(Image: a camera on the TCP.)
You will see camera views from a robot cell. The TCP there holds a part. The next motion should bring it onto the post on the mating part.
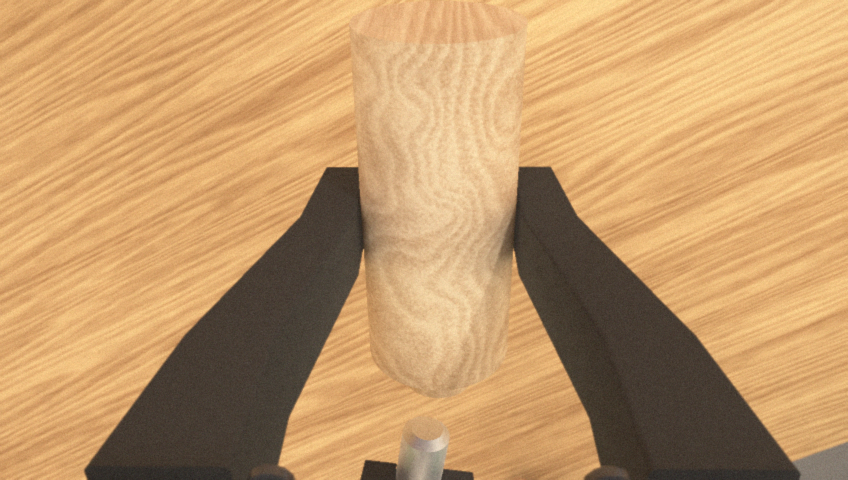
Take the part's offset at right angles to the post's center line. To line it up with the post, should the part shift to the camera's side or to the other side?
the camera's side
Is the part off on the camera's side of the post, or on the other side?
the other side
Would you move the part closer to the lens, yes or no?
Yes
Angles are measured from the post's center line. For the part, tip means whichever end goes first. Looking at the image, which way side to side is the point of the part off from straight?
Right
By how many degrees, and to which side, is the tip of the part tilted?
8.0° to the right
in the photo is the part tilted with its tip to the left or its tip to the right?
right
